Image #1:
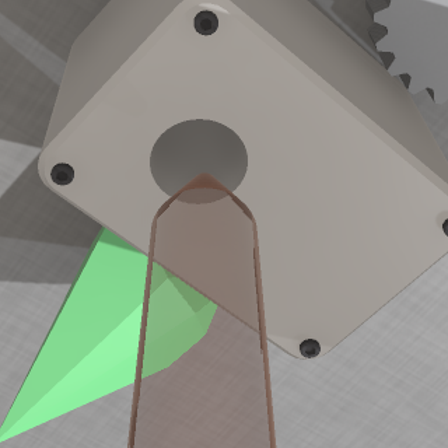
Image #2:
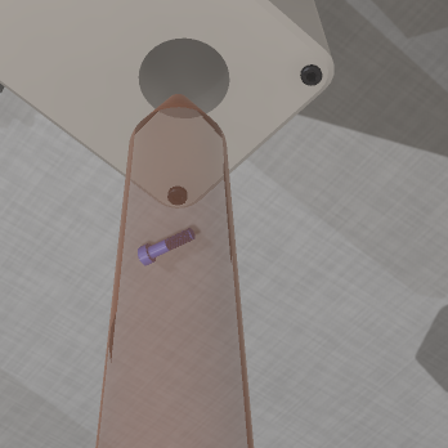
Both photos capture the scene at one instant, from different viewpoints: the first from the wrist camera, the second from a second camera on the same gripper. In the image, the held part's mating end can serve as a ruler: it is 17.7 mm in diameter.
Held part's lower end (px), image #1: (204, 183)
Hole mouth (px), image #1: (198, 162)
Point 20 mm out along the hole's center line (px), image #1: (201, 222)
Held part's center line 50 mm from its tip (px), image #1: (202, 385)
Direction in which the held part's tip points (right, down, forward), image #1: [0.00, -0.40, 0.91]
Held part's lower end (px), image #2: (178, 103)
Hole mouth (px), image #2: (184, 79)
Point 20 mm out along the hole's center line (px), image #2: (180, 131)
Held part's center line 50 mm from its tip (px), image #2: (176, 288)
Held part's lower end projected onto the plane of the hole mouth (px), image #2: (179, 82)
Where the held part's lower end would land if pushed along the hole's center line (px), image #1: (203, 159)

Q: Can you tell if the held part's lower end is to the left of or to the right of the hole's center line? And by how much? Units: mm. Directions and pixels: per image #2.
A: Left, 1 mm

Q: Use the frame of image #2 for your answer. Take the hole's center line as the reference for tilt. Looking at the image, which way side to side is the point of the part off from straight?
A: Left

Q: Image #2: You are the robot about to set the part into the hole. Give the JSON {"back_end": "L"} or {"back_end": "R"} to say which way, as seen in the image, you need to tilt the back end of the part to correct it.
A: {"back_end": "L"}

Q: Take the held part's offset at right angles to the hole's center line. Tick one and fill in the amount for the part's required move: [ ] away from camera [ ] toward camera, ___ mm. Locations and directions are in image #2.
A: Toward camera, 1 mm

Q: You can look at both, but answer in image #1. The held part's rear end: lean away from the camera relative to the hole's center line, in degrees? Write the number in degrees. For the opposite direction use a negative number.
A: -1
